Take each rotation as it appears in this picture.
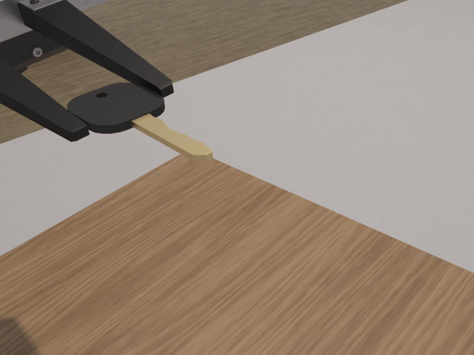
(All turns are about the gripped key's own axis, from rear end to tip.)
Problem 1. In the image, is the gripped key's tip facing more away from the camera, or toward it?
toward
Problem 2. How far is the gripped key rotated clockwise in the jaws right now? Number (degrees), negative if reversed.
7
